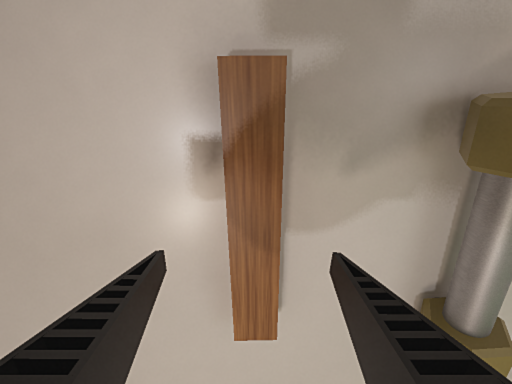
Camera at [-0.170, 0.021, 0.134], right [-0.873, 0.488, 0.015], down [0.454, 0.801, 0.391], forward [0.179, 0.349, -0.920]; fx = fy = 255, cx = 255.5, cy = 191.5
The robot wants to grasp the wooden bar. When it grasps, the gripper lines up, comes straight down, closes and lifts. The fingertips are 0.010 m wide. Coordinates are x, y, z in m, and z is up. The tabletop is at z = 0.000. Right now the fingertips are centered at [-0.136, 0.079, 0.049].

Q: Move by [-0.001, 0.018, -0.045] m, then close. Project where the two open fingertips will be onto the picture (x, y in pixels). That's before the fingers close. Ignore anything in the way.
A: [208, 232] and [322, 234]

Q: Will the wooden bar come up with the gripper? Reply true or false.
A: true

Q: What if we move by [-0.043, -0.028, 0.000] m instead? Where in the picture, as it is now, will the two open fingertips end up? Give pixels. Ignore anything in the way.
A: [217, 150] and [414, 154]

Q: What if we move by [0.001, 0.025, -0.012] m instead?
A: [203, 280] and [342, 282]

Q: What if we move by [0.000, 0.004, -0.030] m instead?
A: [187, 229] and [317, 230]

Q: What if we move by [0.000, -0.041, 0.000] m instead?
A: [94, 179] and [287, 182]
